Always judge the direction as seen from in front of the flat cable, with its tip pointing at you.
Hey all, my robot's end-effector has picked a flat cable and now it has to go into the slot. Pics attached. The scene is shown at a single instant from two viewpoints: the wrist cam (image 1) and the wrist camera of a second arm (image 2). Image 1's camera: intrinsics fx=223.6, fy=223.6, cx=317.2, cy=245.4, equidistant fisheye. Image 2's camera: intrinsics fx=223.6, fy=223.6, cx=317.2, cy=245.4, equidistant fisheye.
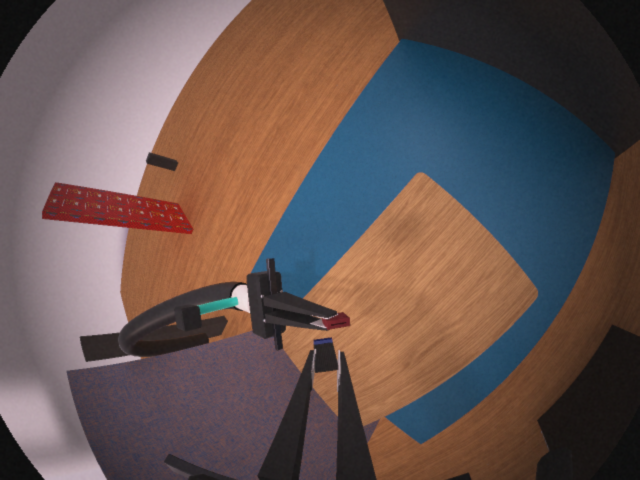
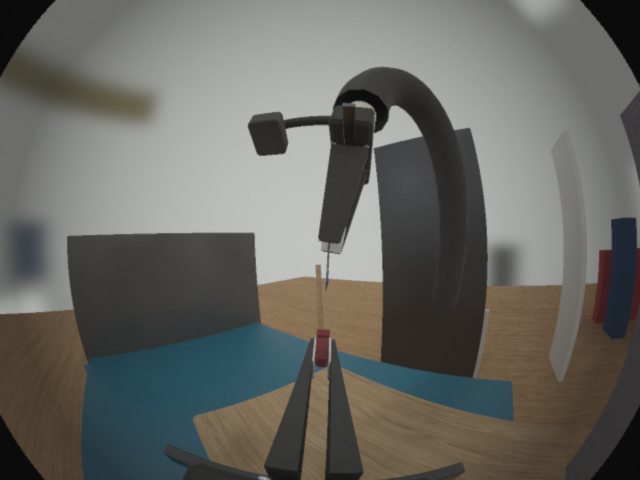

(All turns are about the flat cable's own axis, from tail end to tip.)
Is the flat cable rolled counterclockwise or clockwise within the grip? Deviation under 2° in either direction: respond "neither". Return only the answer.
Clockwise
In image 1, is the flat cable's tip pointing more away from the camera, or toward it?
Away
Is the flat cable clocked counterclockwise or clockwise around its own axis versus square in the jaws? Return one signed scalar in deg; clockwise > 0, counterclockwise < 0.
10
